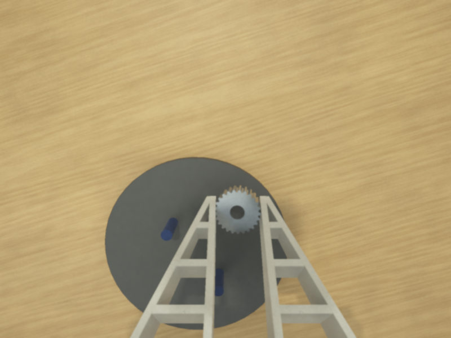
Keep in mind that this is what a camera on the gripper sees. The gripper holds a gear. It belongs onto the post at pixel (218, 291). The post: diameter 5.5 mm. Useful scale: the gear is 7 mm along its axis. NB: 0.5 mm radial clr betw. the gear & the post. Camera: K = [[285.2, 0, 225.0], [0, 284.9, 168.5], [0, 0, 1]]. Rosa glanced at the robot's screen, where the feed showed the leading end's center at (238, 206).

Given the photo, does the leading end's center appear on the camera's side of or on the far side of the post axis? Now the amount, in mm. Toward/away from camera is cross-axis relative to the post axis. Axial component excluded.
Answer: Camera's side, 43.6 mm
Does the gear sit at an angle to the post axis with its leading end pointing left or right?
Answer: Right
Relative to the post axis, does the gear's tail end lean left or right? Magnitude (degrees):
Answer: Left, 6.4°
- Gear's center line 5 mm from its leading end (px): (237, 210)
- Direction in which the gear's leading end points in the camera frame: [0.11, -0.22, 0.97]
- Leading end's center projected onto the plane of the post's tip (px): (238, 205)
